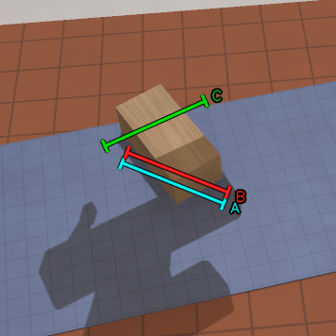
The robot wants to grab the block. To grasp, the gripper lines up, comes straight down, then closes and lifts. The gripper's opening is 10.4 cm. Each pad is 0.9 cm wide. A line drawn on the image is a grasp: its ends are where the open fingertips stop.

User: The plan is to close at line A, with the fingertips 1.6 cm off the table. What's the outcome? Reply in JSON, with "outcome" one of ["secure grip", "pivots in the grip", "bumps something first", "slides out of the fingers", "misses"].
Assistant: {"outcome": "slides out of the fingers"}
